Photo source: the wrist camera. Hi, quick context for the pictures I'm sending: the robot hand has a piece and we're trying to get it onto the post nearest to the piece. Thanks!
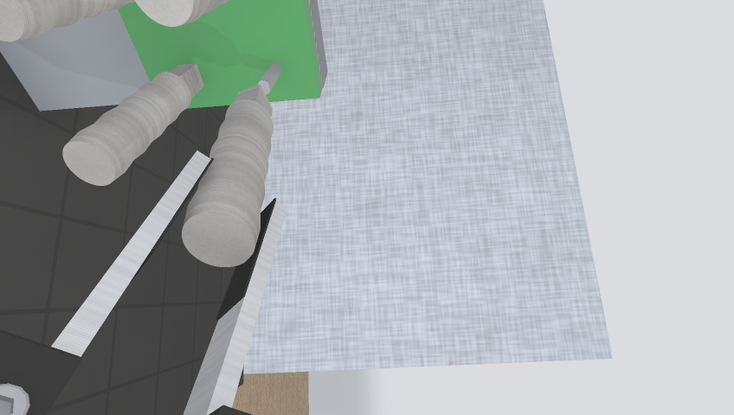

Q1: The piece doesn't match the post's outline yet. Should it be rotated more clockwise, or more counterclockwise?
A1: It should be rotated more clockwise.
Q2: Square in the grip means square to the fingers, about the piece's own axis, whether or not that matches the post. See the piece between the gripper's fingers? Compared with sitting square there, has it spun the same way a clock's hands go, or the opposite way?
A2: It has spun the same way as a clock's hands, by 30°.
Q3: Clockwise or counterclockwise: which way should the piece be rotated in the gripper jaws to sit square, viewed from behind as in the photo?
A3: Counterclockwise
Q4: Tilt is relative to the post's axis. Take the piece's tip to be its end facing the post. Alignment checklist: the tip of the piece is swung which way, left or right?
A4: left
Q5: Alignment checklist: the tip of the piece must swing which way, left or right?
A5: right
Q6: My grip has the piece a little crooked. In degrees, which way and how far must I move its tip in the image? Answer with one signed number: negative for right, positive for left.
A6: -8°
